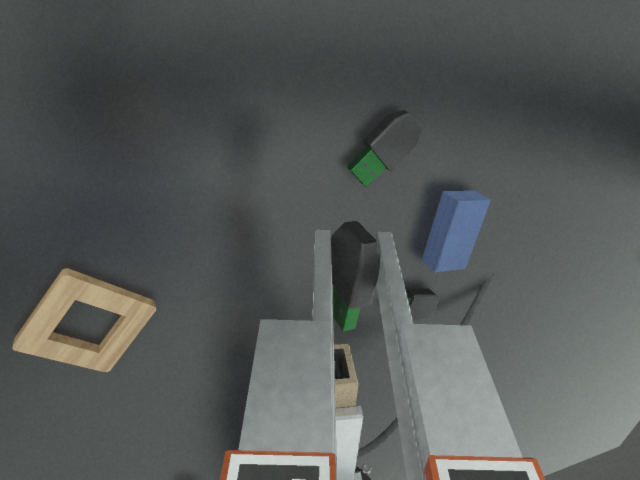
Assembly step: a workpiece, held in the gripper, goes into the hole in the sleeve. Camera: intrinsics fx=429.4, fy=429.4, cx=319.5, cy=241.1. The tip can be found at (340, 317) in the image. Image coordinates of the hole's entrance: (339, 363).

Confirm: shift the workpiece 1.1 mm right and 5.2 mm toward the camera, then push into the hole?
No. Swing the workpiece's rear end 6° left, pivoting on its tip. Twist it 19° clockwise, as seen from its rear end. Then make that move, and guide it straight in.

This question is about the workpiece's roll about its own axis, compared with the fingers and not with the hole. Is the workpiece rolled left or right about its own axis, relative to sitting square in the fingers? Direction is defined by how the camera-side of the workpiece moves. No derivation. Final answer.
Right

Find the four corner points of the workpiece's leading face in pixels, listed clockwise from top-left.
(325, 306), (337, 303), (355, 328), (343, 332)

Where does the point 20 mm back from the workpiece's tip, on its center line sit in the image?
(351, 268)

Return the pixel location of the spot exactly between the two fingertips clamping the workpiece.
(352, 245)

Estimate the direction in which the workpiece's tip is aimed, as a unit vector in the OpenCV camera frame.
[-0.14, 0.82, 0.55]

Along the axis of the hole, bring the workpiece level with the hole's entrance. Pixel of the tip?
(337, 350)

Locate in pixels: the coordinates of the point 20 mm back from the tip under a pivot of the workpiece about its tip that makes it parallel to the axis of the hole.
(344, 268)

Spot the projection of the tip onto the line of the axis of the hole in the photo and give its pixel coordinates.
(342, 329)
